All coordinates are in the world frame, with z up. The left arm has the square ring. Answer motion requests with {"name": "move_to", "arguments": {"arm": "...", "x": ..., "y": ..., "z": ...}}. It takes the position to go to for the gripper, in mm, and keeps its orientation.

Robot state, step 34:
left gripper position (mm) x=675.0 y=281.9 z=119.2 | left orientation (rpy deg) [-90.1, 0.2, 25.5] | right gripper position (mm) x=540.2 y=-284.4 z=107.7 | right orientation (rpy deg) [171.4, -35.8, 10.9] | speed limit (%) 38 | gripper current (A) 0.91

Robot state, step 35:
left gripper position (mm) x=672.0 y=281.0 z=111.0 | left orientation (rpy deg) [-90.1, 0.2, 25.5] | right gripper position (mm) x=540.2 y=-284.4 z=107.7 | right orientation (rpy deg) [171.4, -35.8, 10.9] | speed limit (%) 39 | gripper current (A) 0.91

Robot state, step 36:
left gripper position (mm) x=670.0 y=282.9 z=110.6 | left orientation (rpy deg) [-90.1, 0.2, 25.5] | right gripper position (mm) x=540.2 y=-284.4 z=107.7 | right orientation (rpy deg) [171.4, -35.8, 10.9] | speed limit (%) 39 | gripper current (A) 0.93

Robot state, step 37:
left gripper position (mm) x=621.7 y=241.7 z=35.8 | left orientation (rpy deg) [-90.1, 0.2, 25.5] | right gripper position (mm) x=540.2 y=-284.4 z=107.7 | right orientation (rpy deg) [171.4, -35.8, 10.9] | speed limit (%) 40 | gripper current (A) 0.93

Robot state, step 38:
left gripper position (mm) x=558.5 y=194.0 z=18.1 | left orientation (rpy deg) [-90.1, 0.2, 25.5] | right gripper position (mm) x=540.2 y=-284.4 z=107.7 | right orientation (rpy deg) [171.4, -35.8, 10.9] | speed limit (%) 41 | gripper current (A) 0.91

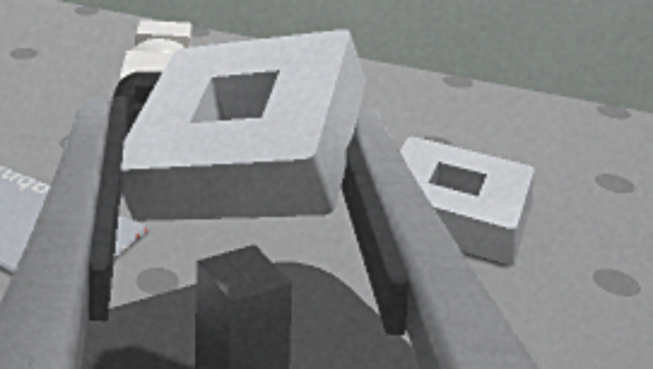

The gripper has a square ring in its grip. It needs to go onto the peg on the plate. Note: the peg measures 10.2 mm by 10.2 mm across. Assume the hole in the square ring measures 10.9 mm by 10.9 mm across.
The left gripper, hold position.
{"name": "move_to", "arguments": {"arm": "left", "x": 558.5, "y": 194.0, "z": 18.1}}
